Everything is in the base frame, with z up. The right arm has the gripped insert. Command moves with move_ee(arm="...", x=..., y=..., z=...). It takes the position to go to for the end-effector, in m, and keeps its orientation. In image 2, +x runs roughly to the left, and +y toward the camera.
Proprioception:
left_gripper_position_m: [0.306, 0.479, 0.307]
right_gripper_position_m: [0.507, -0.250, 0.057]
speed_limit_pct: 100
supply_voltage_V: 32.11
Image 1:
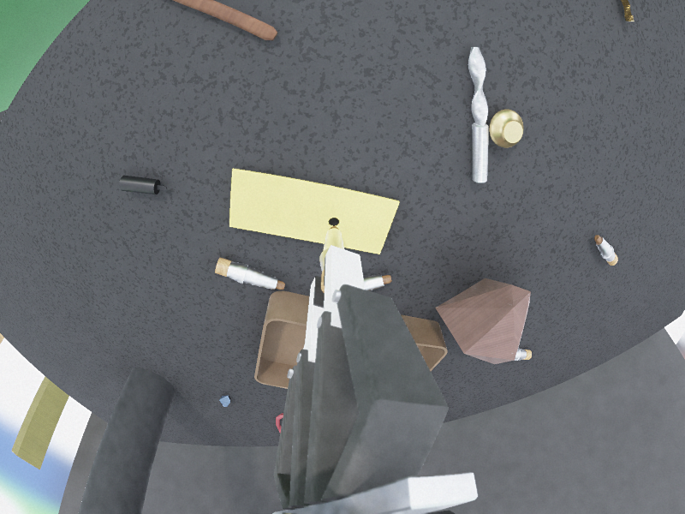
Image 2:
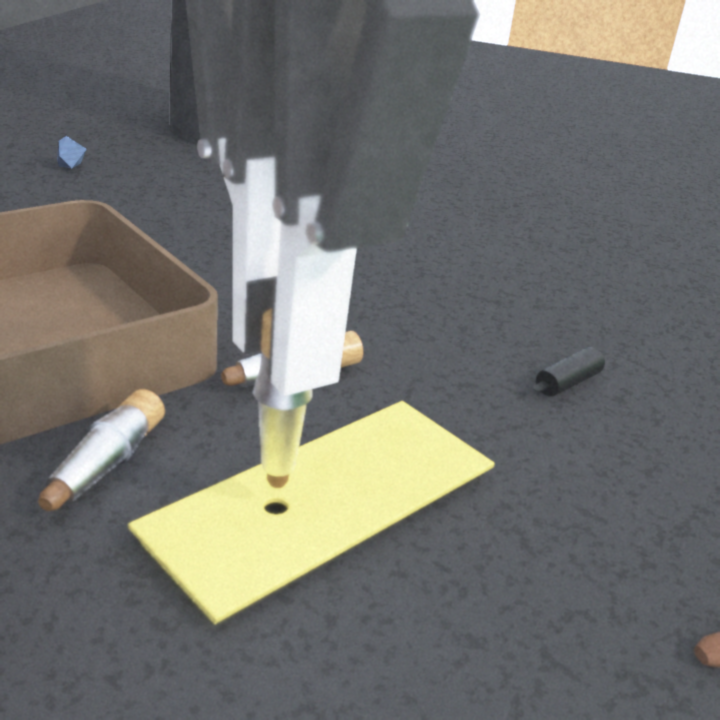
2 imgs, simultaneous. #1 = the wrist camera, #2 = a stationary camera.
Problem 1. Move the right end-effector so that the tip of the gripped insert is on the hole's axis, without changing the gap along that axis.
move_ee(arm="right", x=0.507, y=-0.250, z=0.057)
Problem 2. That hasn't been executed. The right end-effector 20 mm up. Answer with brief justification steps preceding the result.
Now at [0.507, -0.250, 0.057]
Move by [0.000, 0.000, 0.020]
x: 0.507 + 0.000 = 0.507
y: -0.250 + 0.000 = -0.250
z: 0.057 + 0.020 = 0.077
So: move_ee(arm="right", x=0.507, y=-0.250, z=0.077)
